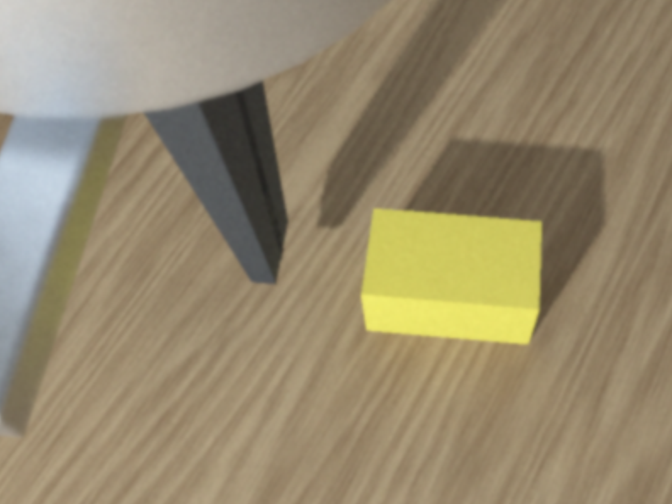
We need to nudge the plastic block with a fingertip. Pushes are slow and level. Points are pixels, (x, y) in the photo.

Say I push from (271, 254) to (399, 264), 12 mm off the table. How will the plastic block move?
It slides along with almost no turn.
